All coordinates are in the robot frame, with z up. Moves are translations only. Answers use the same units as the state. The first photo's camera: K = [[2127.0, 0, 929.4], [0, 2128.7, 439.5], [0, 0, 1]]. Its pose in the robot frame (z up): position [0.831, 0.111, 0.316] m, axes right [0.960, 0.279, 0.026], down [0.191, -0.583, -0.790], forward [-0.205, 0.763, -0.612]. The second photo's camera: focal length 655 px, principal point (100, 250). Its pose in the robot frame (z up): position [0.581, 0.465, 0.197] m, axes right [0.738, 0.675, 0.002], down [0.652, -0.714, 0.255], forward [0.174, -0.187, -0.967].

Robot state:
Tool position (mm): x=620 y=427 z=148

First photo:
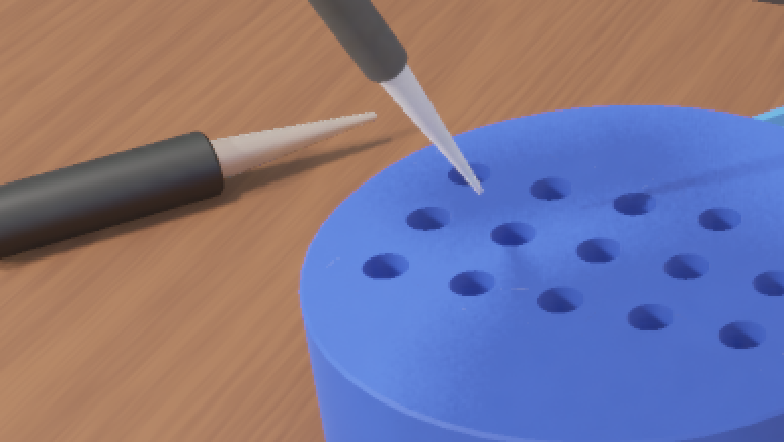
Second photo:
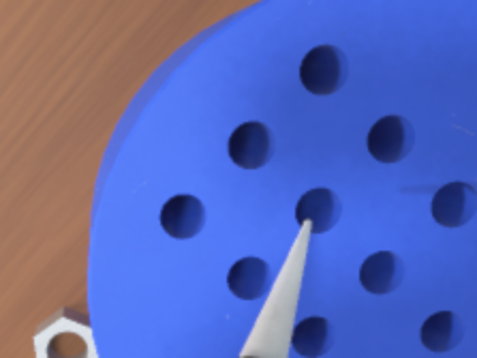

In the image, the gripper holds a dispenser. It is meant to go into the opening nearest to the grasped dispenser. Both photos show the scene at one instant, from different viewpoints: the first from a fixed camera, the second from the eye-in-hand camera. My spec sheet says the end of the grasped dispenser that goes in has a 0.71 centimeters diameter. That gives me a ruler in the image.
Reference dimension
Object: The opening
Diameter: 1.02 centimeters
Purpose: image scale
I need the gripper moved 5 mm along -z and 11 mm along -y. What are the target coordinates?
x=620 y=416 z=143
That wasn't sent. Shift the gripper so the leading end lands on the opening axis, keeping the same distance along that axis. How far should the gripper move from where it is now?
x=5 y=4 z=0
